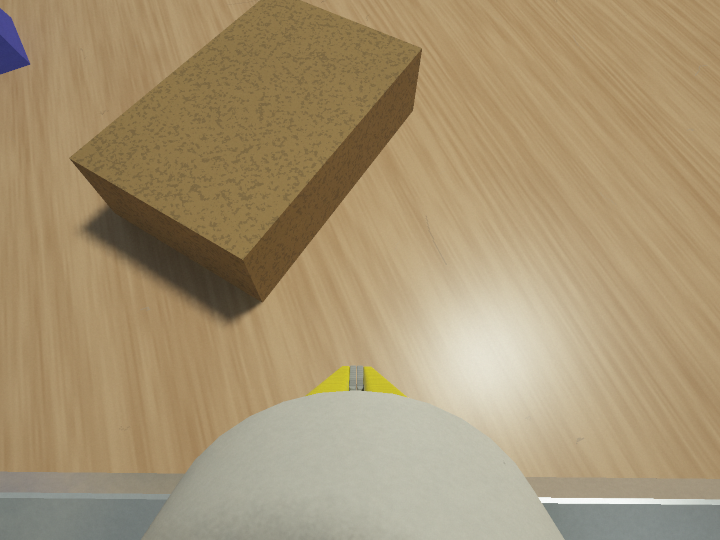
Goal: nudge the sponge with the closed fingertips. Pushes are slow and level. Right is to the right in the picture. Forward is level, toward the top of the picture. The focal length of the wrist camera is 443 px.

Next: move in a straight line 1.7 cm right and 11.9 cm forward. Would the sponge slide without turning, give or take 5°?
No.
